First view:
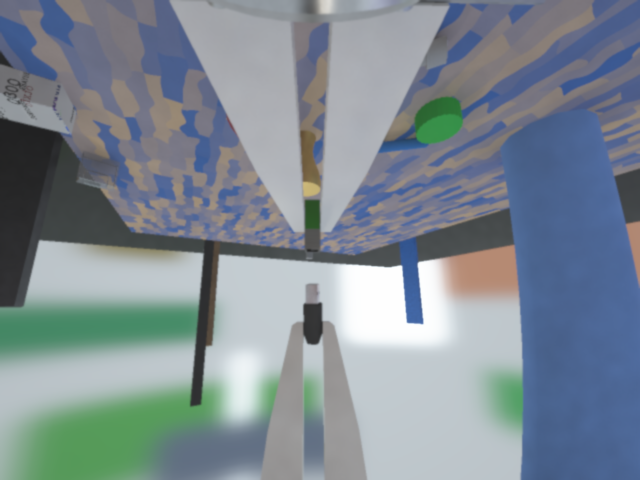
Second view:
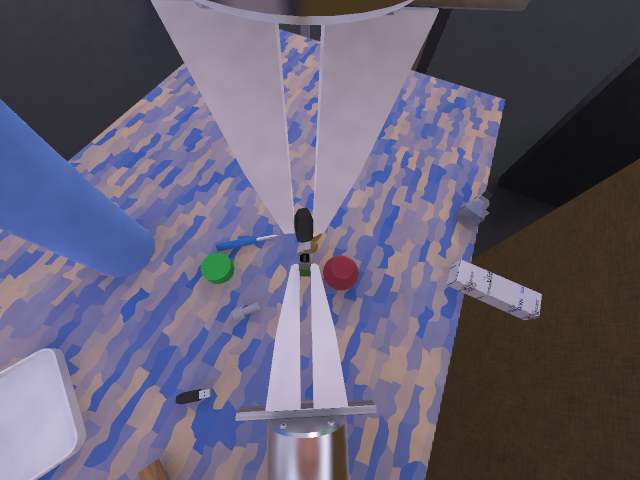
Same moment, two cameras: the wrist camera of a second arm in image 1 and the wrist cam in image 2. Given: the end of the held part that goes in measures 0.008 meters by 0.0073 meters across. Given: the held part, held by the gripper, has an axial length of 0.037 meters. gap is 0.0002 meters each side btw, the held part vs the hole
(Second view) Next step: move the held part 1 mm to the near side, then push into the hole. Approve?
No. Tilt the held part's tail end 10° to the near side, pivoting on its leading end. Twist it 15° clockwise, as seen from its tail end. Then make that move, and slide it straight in.
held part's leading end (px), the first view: [312, 284]
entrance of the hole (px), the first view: [312, 250]
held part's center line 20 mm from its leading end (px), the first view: [313, 315]
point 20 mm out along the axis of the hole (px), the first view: [312, 281]
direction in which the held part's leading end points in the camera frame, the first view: [-0.01, -1.00, 0.05]
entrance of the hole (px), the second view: [304, 258]
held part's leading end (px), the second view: [304, 245]
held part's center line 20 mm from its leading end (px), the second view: [304, 229]
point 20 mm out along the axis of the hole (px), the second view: [304, 248]
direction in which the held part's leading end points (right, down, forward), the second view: [-0.03, 0.54, 0.84]
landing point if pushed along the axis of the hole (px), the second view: [304, 256]
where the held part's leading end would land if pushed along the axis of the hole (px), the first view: [312, 251]
